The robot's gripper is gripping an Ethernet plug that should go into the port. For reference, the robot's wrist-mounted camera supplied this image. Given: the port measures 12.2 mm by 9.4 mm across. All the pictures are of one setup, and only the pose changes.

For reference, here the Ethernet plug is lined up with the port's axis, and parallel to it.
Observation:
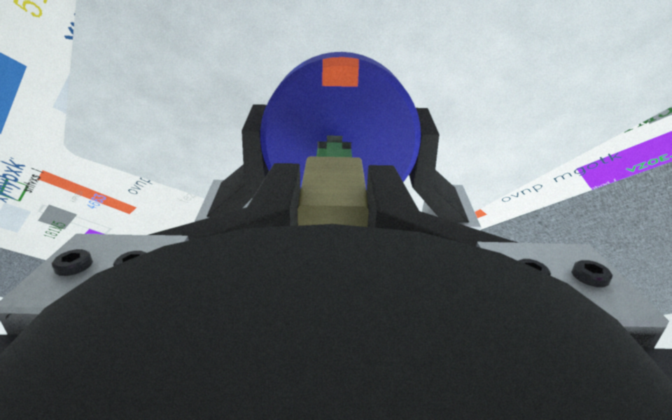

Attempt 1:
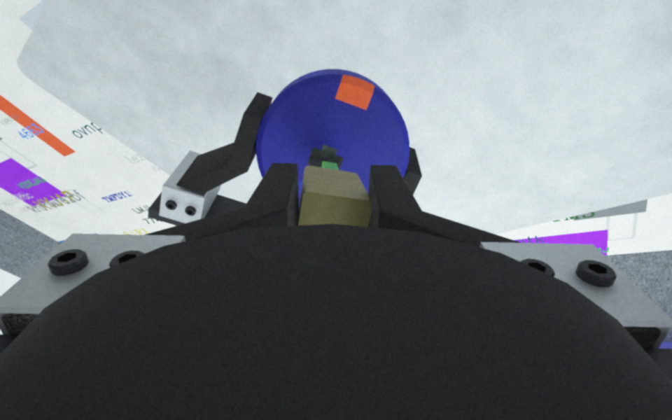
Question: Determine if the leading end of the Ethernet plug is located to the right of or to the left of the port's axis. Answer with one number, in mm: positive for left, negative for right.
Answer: -1
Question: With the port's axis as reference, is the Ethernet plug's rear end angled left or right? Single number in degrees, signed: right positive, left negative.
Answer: +2.4
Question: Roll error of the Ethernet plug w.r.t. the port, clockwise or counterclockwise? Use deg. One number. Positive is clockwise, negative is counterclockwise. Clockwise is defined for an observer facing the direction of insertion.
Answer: -10.1
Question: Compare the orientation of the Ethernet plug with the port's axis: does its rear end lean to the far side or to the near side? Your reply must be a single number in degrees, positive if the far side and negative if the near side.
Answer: -9.1
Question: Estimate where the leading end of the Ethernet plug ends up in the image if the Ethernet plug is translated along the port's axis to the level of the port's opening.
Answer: (327, 167)

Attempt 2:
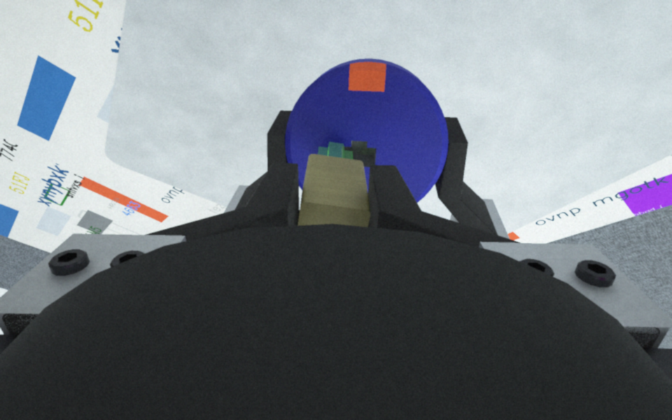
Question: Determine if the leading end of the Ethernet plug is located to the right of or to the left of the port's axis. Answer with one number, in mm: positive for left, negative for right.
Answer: +8
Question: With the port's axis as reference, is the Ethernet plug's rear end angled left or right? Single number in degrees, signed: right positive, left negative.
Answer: +5.3
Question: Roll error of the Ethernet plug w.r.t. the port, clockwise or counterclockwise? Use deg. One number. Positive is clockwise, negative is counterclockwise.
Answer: +7.3
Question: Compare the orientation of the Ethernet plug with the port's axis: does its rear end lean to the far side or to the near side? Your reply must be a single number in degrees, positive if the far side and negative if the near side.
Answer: +2.1
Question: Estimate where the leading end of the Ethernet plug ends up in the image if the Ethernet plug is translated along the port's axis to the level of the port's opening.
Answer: (335, 153)

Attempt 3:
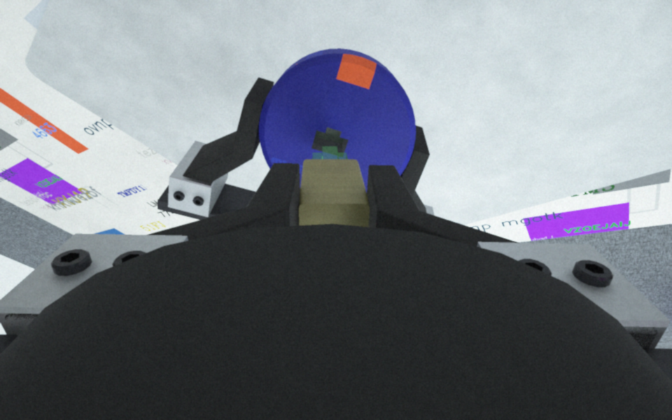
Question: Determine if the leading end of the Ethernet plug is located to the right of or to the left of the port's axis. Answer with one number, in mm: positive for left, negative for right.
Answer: 0
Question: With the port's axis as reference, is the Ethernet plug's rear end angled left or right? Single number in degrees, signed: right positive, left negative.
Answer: +2.3
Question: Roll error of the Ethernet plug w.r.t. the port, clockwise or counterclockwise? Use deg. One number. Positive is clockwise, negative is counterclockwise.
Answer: -15.6
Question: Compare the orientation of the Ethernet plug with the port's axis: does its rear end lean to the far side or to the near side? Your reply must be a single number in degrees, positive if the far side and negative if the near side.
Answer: -2.4
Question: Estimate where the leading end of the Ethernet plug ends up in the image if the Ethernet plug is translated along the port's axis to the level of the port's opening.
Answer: (329, 151)

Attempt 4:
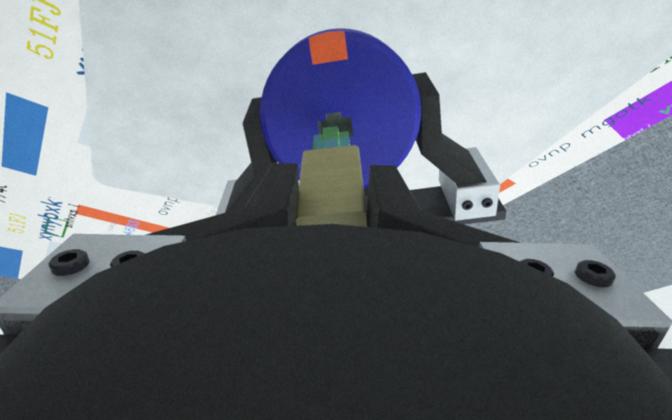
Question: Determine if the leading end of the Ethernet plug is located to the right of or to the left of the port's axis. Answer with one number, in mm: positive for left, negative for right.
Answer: +1
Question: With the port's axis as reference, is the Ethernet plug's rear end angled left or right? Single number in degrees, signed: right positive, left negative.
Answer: +1.1
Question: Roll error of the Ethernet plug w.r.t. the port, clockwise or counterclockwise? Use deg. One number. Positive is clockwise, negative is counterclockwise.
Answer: +1.9
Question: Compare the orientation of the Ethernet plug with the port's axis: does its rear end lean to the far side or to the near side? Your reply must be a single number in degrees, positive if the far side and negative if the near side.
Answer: +9.1
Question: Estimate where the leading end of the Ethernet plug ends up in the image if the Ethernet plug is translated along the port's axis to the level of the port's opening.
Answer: (332, 132)

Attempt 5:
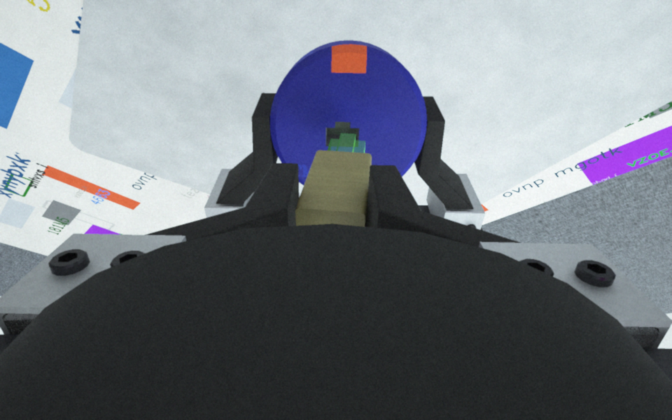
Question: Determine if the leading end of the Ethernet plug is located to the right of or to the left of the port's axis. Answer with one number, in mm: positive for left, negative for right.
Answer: -2
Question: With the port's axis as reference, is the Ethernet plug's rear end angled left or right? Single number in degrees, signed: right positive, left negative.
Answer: -6.9
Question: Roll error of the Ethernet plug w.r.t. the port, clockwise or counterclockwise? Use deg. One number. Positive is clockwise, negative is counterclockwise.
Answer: 0.0
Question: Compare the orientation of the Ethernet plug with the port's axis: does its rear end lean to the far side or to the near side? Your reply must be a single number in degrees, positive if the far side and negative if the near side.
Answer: +5.0
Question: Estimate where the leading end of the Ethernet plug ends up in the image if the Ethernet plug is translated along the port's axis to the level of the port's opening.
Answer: (347, 137)

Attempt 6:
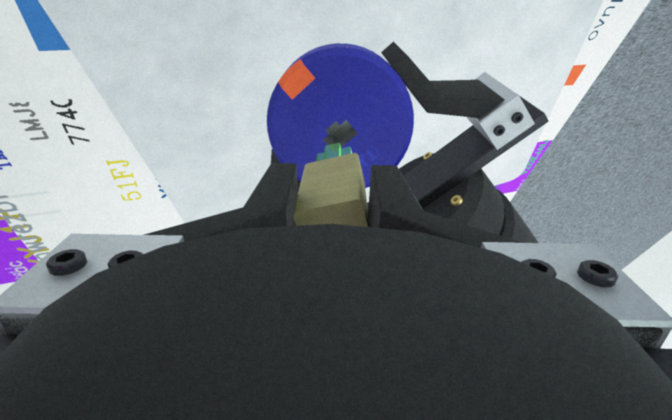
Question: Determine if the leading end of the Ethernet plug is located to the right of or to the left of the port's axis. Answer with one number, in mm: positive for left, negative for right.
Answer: +2
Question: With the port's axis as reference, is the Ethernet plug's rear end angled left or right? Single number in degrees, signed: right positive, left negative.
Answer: -0.9
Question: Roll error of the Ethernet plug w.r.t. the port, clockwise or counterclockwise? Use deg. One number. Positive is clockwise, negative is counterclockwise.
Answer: +27.1
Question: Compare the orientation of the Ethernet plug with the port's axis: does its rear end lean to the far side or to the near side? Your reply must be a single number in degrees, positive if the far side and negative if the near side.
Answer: -0.7
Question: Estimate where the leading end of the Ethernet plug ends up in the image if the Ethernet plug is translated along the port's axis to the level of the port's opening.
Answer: (336, 139)

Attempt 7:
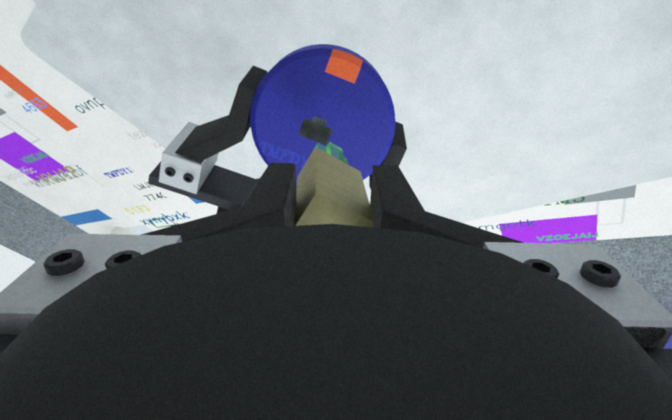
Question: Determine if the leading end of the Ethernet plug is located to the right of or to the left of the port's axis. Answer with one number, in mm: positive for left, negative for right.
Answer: -6
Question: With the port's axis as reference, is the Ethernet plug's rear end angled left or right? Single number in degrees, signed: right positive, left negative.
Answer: +3.1
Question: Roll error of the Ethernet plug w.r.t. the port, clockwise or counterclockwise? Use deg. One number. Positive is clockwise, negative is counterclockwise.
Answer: +9.8
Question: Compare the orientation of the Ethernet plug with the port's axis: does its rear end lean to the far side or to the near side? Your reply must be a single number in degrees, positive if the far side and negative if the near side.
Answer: -0.7
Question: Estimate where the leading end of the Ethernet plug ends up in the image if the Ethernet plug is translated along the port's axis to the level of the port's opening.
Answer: (328, 137)
